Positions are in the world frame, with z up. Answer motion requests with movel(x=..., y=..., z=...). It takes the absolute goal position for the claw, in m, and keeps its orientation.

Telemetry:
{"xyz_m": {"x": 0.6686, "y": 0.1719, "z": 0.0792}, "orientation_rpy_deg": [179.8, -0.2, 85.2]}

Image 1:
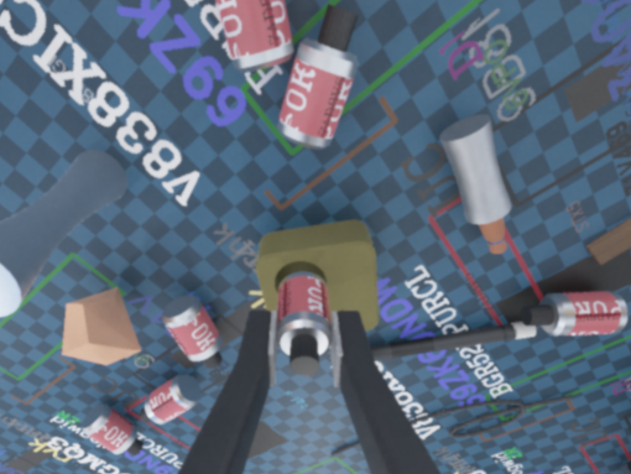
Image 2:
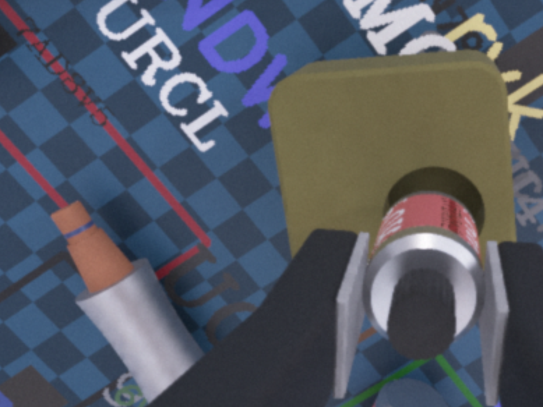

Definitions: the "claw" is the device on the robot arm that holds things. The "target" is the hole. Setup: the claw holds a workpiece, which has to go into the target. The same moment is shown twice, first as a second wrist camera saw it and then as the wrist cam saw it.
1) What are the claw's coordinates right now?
{"x": 0.6686, "y": 0.1719, "z": 0.0792}
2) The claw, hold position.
movel(x=0.6686, y=0.1719, z=0.0792)
